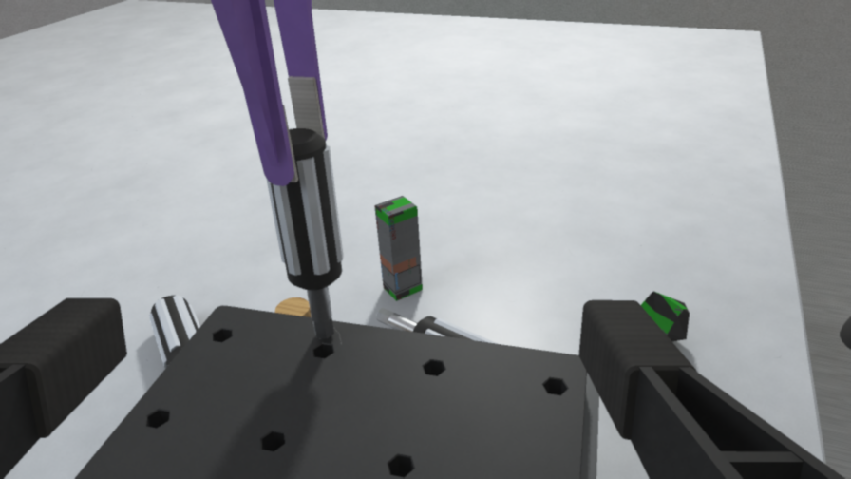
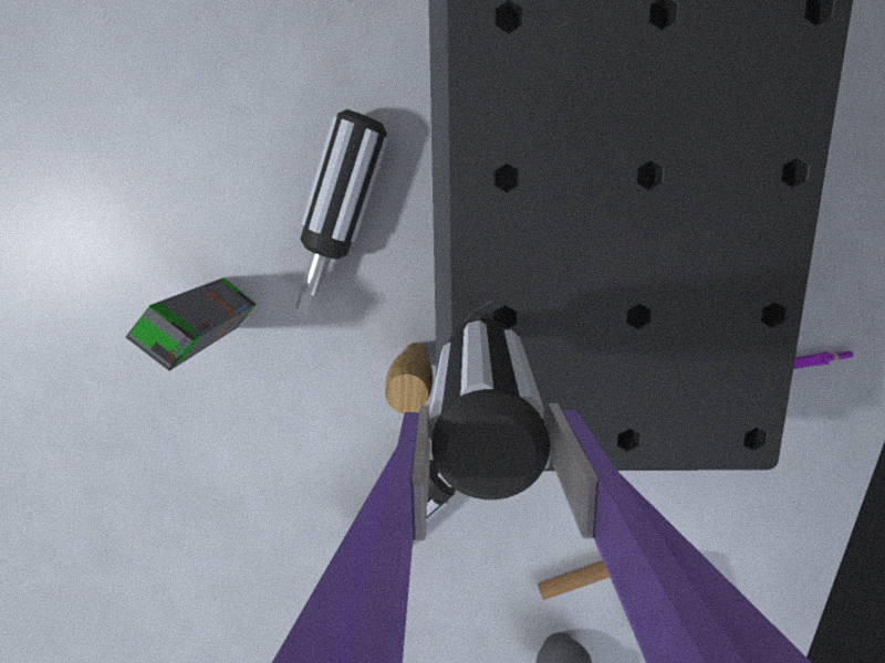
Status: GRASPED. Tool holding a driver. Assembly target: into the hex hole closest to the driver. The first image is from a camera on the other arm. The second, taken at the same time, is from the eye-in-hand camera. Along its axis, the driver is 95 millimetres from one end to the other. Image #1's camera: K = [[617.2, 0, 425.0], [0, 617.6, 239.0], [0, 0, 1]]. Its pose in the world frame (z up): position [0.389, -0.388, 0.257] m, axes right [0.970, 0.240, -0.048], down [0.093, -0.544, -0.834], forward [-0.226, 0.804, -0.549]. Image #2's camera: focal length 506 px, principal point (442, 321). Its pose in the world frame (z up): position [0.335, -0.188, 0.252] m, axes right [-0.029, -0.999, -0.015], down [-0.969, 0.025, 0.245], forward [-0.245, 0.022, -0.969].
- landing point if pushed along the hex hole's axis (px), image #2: (480, 326)
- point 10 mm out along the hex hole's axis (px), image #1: (320, 333)
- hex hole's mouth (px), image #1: (323, 350)
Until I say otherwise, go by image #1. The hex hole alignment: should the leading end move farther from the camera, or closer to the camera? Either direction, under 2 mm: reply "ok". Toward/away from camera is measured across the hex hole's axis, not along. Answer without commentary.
closer
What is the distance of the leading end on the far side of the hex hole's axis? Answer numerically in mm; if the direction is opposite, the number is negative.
9.3
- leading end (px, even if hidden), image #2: (481, 327)
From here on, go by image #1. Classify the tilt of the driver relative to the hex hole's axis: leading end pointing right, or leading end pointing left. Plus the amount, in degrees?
1 deg left
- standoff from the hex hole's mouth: 1.3 mm
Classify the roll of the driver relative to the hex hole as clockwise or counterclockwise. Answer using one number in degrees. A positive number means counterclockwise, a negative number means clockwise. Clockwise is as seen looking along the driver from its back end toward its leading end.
6
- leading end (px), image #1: (324, 333)
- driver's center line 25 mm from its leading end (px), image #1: (317, 288)
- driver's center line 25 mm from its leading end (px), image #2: (482, 347)
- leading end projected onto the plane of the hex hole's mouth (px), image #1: (324, 335)
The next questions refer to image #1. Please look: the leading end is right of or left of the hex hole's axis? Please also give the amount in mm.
1.8 mm right
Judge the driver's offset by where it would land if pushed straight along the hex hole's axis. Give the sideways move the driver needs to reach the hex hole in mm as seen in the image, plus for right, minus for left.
-1.8 mm
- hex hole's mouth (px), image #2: (505, 318)
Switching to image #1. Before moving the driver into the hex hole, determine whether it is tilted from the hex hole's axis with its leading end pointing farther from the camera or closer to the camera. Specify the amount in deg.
2 deg closer
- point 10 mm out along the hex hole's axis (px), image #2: (508, 325)
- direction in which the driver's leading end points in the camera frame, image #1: [0.04, 0.86, 0.52]
